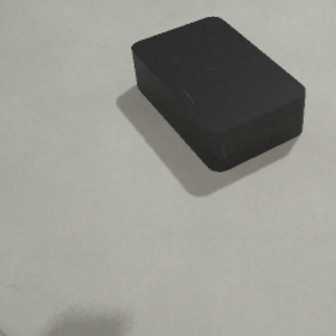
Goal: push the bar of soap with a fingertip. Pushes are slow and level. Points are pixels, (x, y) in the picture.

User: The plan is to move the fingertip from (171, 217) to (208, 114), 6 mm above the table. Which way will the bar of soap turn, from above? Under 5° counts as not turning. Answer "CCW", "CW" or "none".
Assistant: CCW
